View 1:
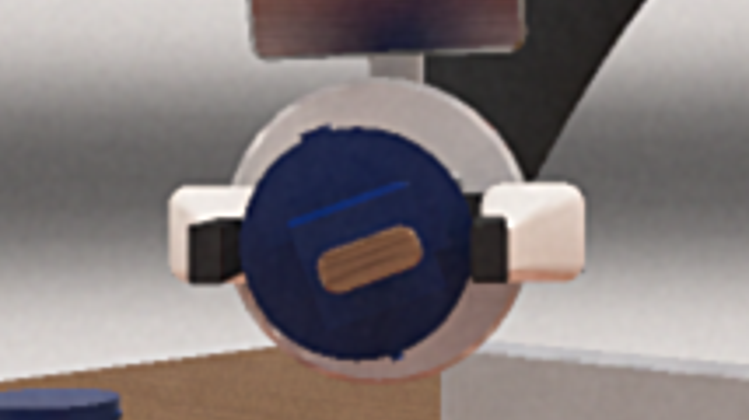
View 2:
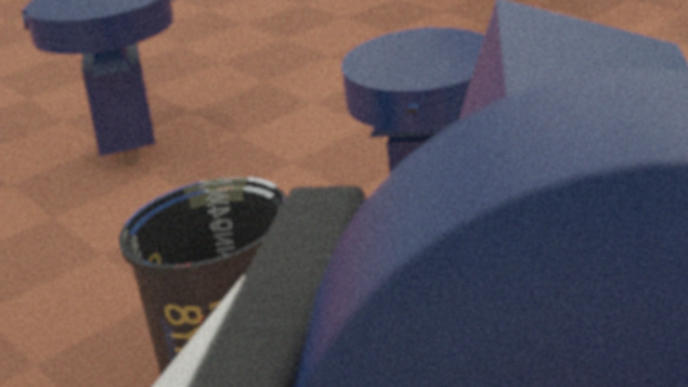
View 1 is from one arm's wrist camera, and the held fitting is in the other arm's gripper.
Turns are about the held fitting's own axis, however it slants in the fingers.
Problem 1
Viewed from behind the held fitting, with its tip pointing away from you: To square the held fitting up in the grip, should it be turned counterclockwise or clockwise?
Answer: counterclockwise
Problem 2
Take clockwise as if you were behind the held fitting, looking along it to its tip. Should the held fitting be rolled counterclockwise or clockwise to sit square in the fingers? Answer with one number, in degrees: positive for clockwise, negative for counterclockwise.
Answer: -19
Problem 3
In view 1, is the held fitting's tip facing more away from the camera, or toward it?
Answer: toward
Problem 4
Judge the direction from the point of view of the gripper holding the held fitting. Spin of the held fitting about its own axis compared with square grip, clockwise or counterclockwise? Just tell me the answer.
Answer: clockwise
